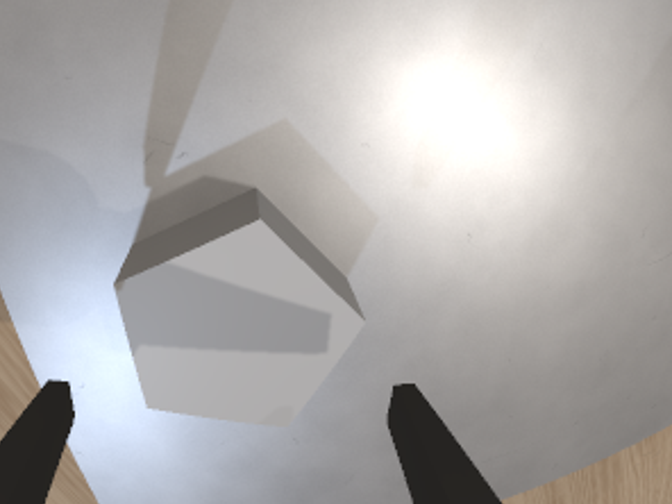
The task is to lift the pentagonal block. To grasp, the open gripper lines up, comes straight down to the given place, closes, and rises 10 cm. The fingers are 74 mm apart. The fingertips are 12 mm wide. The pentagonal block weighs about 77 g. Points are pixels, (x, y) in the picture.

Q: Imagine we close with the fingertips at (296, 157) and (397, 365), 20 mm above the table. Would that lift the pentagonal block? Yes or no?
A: No
